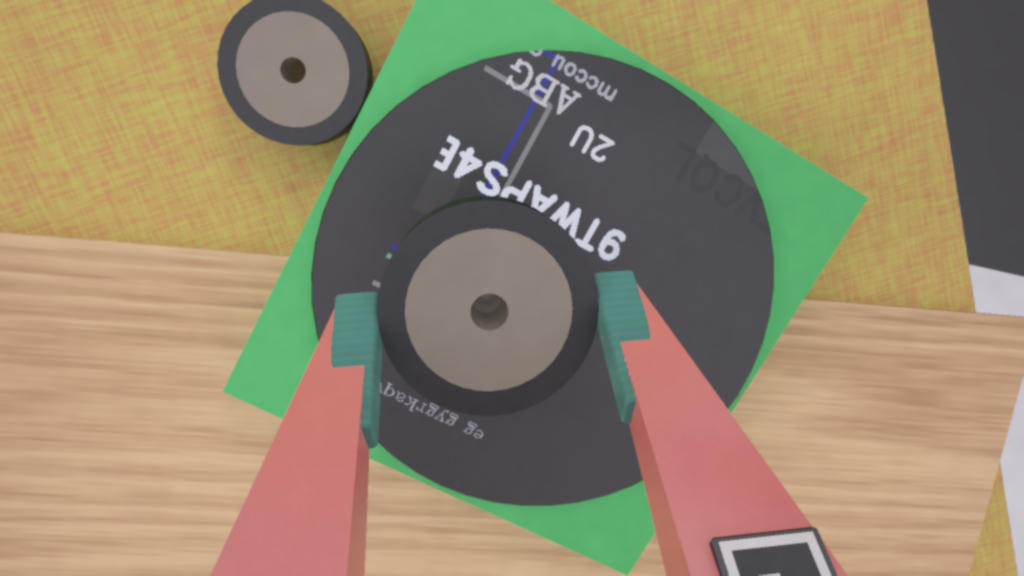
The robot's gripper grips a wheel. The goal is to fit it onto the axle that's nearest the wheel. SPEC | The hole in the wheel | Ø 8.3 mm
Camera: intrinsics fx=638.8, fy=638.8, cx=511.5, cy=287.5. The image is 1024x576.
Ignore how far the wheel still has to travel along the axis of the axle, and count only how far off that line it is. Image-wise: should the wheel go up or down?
Down
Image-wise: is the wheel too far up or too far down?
Too far up
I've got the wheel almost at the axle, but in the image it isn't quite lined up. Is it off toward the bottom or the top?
top
